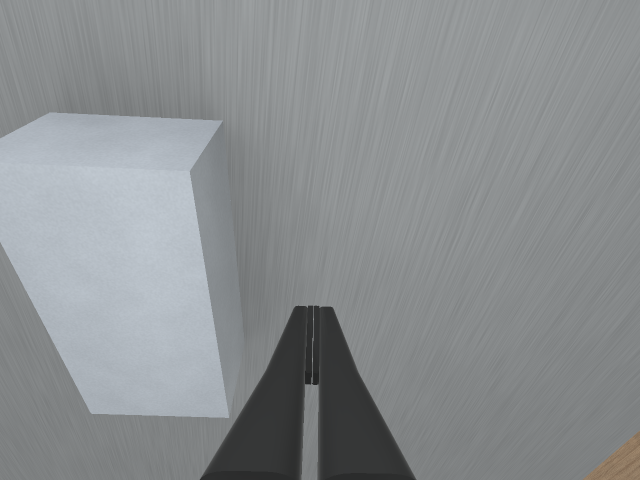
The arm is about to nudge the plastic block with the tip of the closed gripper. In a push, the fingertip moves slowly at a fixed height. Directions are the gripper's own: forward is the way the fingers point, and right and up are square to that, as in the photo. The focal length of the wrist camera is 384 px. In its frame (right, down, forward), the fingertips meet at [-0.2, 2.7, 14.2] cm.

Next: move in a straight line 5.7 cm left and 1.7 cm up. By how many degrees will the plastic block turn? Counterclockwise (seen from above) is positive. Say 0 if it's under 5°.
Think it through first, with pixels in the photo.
The push goes from [313, 311] to [149, 272].
In the photo, it goes mostly left.
The center of mass is at [149, 282]. Projected to the push's height, it's at [145, 291].
The push's line passes above the center of mass.
Pushing left, above the center of mass, turns it counterclockwise.
Answer: 12
